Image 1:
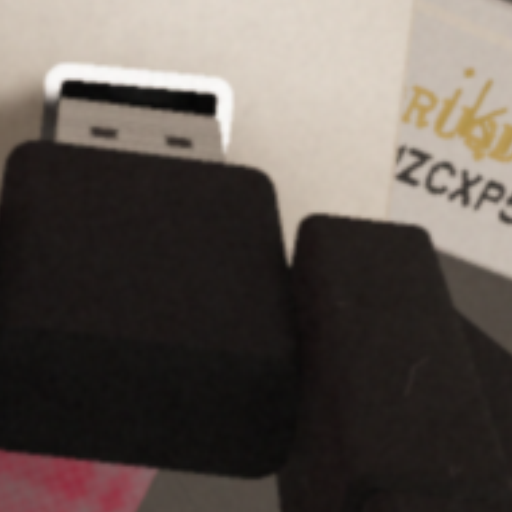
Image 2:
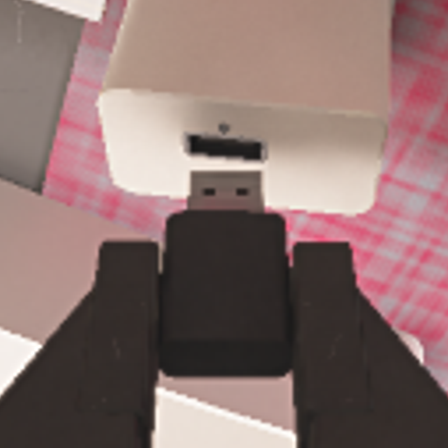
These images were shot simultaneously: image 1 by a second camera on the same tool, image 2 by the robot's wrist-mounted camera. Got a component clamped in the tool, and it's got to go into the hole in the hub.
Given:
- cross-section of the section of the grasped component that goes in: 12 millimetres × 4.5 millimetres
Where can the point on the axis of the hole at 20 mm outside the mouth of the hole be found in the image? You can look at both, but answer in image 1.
[186, 160]
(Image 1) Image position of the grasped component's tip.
[137, 135]
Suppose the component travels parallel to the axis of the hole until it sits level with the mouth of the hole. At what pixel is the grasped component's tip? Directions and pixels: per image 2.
[231, 146]
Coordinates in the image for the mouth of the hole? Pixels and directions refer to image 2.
[224, 147]
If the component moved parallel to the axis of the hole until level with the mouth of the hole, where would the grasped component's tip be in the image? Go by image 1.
[121, 121]
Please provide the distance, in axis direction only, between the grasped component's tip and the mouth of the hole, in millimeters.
7.2
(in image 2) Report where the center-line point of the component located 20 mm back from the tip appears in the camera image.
[225, 265]
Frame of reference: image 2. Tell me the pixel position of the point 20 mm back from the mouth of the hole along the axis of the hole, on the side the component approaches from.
[207, 247]
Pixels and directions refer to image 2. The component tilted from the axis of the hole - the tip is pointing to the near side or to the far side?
Far side
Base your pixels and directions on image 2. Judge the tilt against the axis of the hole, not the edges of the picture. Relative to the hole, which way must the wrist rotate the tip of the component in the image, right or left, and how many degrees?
Right, 6 degrees
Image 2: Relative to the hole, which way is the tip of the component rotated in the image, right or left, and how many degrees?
Left, 6 degrees
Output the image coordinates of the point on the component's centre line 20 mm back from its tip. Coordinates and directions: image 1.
[137, 257]
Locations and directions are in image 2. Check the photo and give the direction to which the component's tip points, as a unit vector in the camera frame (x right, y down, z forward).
[0.01, -0.60, 0.80]
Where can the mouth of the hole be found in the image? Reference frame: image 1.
[136, 117]
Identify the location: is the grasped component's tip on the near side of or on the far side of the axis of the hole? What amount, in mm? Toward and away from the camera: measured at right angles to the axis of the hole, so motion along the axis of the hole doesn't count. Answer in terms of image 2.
0.6 mm to the near side
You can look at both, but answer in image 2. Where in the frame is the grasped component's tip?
[225, 180]
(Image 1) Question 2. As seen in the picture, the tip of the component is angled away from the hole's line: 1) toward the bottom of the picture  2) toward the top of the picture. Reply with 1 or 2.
2
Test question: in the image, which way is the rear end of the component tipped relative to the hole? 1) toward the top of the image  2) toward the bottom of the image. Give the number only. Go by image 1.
2
